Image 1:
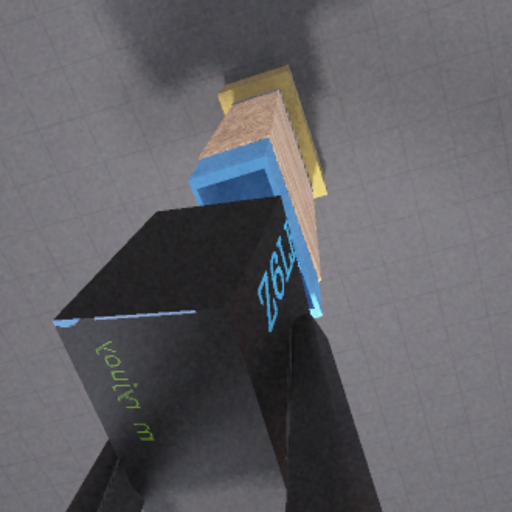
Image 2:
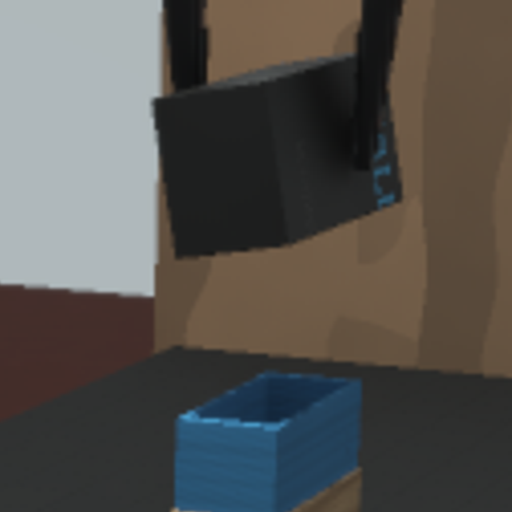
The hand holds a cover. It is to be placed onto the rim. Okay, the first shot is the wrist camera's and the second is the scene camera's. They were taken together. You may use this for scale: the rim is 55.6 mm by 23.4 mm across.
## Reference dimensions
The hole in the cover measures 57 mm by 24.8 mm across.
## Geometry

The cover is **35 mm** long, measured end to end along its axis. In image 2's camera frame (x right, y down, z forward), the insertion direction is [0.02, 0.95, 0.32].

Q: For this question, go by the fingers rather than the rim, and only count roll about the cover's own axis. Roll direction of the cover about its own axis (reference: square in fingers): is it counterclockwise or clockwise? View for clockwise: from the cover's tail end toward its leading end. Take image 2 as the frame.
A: clockwise
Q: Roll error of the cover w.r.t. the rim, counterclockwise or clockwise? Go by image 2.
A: clockwise
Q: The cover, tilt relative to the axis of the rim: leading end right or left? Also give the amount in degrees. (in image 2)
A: 10° right
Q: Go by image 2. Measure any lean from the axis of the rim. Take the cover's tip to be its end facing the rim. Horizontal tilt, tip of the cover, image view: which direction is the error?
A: Right
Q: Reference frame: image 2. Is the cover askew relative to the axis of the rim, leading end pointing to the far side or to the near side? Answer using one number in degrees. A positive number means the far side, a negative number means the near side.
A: -3
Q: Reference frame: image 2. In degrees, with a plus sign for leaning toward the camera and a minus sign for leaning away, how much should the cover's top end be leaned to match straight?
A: +3°
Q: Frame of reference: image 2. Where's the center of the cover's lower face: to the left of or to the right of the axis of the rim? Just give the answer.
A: right
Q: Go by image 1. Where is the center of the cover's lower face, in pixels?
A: (253, 321)
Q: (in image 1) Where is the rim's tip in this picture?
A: (258, 251)
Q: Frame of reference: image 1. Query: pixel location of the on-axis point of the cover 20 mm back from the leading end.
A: (225, 392)
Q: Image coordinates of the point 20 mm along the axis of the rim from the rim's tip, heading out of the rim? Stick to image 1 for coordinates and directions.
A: (253, 287)
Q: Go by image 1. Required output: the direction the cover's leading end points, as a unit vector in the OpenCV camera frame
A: [0.18, -0.38, 0.91]
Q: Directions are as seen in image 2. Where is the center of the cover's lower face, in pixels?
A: (292, 229)
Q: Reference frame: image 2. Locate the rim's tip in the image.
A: (271, 399)
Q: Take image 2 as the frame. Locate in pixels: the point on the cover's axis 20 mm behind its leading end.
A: (279, 140)
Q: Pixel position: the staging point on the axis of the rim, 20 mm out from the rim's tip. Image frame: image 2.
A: (275, 311)
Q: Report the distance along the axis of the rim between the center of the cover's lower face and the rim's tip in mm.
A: 38.3 mm
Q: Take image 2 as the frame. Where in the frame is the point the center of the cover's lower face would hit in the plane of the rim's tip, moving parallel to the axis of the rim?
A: (285, 398)
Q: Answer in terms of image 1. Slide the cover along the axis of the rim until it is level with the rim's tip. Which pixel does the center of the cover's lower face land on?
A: (263, 242)
